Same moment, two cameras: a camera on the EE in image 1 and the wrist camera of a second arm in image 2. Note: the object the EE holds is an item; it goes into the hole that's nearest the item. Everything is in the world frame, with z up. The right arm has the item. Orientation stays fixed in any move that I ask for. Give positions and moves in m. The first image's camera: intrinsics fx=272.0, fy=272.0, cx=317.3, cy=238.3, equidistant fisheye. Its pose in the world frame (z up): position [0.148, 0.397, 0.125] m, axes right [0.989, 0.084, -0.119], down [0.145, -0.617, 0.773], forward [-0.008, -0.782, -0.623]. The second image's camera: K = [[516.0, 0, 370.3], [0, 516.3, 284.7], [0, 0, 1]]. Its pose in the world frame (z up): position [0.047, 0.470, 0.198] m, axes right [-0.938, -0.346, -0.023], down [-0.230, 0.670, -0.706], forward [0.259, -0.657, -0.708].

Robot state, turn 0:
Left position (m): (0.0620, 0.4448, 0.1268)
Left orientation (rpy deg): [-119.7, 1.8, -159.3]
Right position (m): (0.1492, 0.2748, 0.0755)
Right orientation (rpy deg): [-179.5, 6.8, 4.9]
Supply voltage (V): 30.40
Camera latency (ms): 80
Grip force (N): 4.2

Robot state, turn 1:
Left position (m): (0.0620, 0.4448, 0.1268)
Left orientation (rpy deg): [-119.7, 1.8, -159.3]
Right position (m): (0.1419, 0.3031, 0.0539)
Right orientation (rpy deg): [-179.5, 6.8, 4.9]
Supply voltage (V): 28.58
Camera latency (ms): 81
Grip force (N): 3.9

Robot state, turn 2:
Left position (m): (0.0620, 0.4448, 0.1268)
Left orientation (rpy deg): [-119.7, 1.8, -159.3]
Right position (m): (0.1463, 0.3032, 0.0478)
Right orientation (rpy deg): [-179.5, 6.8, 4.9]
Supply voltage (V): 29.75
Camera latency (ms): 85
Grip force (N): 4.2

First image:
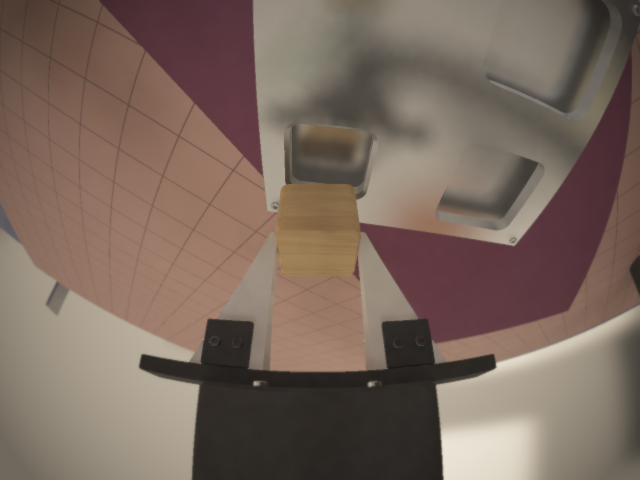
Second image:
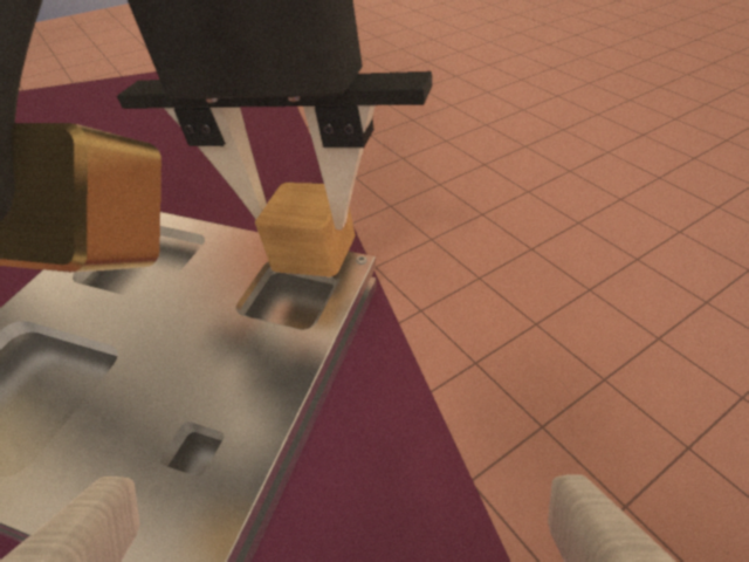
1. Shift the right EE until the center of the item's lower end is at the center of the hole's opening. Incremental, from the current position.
(0.0021, 0.0254, -0.0044)
